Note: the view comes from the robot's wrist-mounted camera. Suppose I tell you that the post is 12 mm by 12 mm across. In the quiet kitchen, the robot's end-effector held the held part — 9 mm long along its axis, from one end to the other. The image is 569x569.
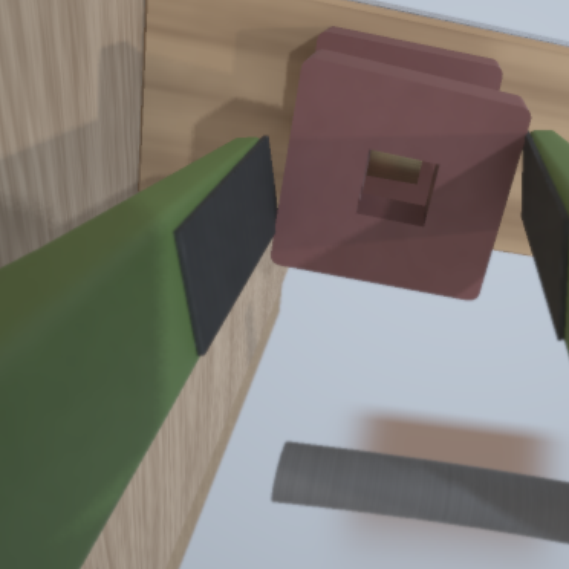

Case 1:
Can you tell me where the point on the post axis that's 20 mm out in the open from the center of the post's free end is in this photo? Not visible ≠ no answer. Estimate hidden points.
(384, 191)
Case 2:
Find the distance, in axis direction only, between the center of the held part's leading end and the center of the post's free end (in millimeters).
7 mm
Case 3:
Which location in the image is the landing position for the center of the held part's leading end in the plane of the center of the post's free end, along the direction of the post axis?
(402, 158)
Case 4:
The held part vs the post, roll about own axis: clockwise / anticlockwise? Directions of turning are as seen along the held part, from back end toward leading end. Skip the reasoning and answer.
clockwise
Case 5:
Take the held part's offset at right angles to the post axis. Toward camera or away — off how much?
1 mm away from the camera.
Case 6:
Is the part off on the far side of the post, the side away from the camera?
Yes
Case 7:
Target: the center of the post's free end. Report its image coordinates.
(393, 152)
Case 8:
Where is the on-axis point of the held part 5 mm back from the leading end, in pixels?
(398, 180)
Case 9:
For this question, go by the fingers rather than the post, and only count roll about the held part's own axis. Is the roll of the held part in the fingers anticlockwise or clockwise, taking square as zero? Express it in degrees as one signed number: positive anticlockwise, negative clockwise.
-14.8
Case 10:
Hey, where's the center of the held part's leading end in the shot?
(400, 170)
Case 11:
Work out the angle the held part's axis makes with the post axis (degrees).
0.0 deg
